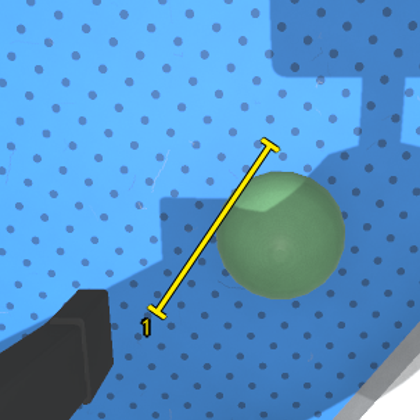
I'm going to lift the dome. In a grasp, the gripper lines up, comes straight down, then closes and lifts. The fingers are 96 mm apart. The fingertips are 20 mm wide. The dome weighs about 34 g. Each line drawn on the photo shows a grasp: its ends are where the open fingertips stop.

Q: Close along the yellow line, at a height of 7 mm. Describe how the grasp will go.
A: A finger catches its edge, and pushes it aside.
